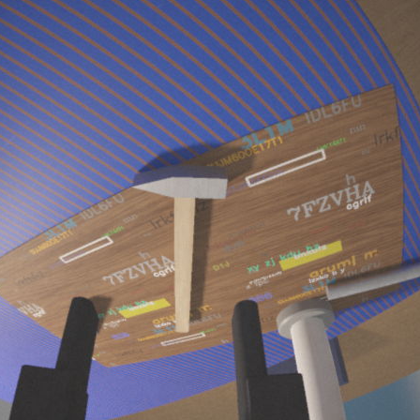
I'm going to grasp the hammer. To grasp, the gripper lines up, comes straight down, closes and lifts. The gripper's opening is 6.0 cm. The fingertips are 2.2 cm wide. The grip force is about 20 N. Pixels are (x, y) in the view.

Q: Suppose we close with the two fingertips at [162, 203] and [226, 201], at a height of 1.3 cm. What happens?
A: It's held firmly, and lifts cleanly.
